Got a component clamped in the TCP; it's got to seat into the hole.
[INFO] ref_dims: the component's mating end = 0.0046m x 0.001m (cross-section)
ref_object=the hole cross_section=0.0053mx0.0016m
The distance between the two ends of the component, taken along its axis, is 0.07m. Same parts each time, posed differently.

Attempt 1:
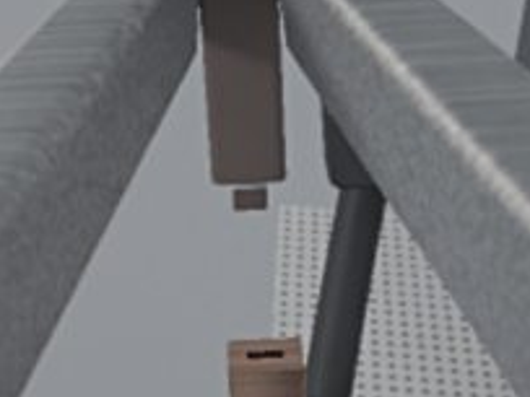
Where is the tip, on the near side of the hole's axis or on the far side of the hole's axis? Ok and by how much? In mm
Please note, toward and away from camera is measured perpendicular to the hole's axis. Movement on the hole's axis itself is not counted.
1.4 mm to the far side

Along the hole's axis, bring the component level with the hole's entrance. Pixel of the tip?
[258, 348]

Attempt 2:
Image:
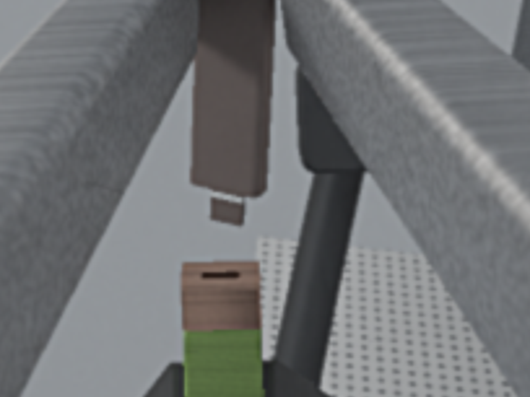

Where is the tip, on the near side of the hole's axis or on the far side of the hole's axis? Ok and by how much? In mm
0.9 mm to the near side

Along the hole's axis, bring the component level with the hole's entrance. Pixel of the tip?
[228, 279]

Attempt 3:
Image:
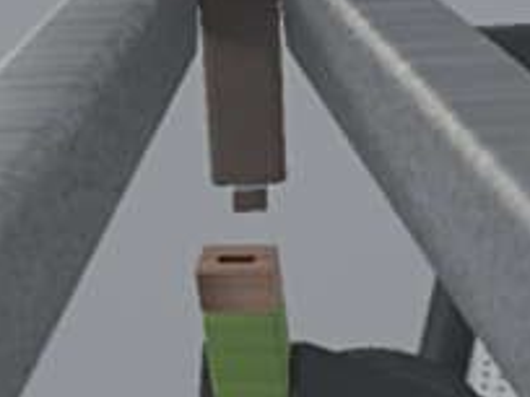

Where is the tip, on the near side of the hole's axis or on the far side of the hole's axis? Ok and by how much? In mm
0.9 mm to the near side

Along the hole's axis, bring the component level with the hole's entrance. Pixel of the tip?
[257, 260]

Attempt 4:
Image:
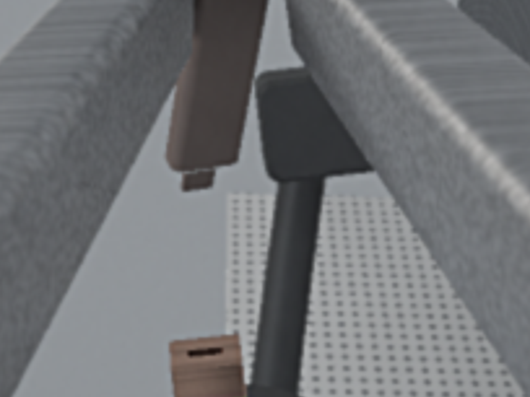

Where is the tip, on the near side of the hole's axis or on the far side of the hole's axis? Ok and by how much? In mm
1.0 mm to the near side

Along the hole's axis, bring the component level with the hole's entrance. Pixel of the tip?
[214, 355]

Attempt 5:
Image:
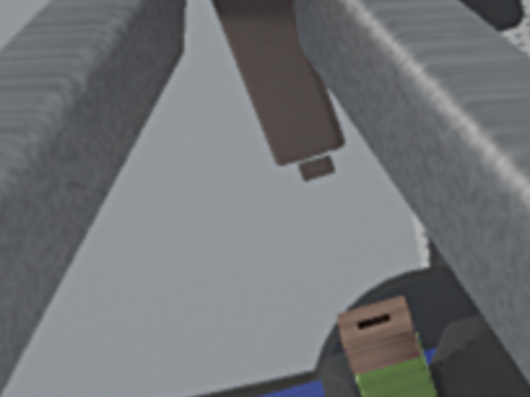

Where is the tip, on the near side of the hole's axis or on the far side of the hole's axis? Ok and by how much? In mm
0.2 mm to the far side

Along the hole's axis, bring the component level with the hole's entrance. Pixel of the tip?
[372, 320]

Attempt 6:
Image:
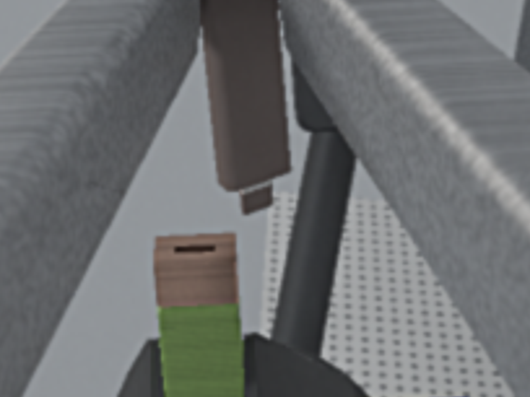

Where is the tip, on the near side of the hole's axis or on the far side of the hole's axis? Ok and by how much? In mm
7.2 mm to the far side

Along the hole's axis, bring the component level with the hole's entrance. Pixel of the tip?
[258, 214]
